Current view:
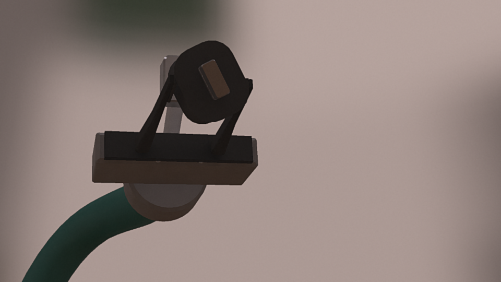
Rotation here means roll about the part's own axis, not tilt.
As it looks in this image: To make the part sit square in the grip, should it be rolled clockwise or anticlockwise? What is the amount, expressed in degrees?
Clockwise, 29°
